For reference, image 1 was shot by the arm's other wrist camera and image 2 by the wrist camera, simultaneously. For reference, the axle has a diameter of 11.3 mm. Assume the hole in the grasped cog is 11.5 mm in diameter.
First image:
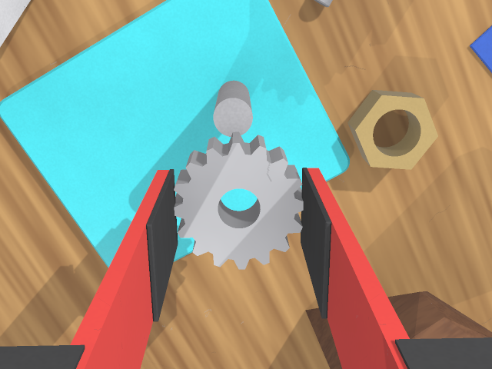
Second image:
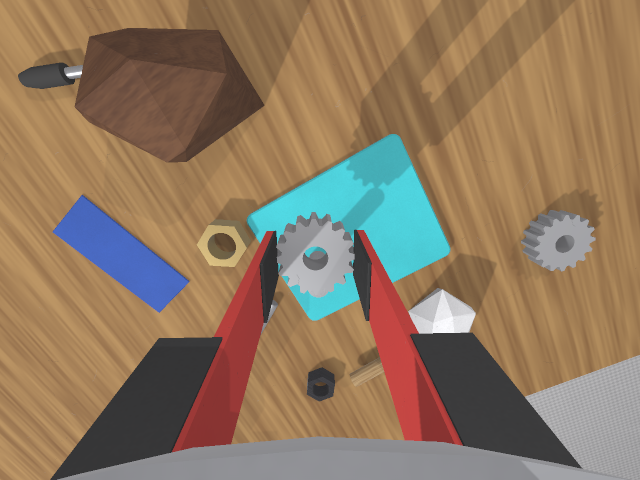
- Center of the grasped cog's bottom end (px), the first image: (238,192)
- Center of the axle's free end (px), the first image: (233,117)
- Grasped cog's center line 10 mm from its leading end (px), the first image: (239,204)
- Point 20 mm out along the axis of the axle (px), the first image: (232,132)
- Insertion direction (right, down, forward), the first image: [-0.02, -0.31, 0.95]
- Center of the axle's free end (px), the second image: (318,287)
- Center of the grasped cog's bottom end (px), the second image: (315,248)
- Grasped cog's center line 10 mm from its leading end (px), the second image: (315,255)
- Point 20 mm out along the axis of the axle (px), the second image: (319,307)
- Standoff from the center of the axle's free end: 1.6 mm
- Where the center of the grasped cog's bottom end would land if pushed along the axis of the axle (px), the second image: (315,247)
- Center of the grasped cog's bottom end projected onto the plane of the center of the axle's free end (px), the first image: (238,190)
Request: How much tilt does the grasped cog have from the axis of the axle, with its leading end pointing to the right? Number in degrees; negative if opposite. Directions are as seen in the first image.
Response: 0.0
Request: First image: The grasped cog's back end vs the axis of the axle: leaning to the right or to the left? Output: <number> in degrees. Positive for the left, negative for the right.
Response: 0.0
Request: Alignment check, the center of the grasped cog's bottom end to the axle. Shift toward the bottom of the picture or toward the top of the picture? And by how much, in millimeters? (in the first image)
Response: Up, 22.0 mm
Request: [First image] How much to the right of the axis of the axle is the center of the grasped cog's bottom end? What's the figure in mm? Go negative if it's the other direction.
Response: 1.6
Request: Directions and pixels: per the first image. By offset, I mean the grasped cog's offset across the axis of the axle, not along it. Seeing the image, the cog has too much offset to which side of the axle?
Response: The right
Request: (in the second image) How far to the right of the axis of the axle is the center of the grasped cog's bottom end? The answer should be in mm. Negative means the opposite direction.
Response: -1.2
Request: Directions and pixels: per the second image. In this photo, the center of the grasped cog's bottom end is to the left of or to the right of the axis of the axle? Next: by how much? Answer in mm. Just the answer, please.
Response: Left, 1.2 mm
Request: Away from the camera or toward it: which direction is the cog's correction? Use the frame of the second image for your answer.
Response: Away from the camera.
